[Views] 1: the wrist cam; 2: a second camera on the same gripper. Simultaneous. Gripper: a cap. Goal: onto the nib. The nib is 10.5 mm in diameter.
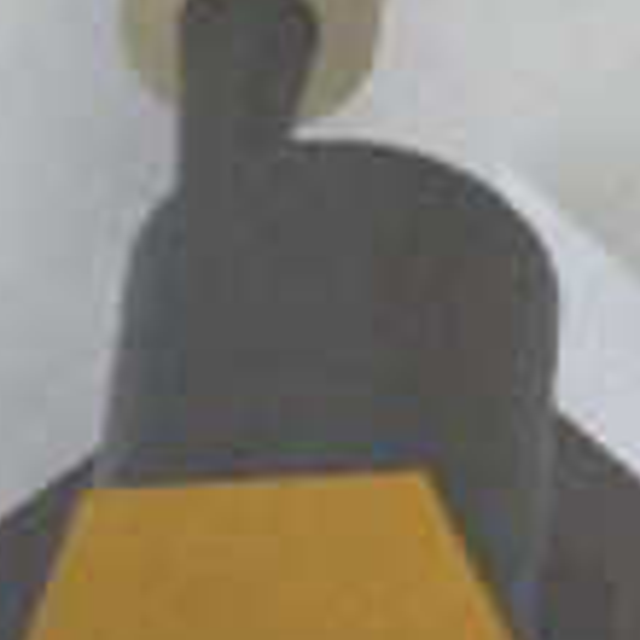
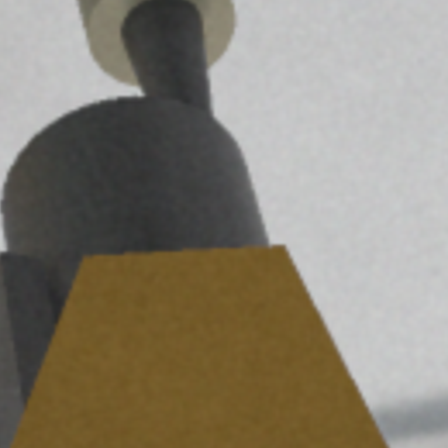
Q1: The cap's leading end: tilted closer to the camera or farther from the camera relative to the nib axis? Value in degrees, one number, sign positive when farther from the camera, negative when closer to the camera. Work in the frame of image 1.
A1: -4
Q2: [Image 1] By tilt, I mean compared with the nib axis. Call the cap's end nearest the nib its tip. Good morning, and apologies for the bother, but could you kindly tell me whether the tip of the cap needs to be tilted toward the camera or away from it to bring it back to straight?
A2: Away
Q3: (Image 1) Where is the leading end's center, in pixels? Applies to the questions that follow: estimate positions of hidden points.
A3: (342, 296)
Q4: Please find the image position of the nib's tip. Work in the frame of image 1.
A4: (219, 227)
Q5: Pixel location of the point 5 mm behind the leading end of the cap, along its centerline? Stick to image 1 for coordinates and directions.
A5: (330, 406)
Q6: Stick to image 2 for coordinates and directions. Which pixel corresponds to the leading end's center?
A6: (124, 196)
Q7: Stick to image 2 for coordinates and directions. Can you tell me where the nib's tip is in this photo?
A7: (190, 145)
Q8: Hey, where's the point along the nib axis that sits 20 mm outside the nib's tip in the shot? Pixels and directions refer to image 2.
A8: (251, 395)
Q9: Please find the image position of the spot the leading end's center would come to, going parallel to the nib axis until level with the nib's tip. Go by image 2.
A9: (116, 157)
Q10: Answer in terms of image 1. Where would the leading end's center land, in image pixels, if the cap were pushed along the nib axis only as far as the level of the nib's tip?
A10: (349, 229)
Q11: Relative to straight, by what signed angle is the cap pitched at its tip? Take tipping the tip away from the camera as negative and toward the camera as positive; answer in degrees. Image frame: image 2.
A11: -4°
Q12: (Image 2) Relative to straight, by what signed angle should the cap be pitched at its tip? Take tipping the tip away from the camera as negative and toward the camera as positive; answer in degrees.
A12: +4°
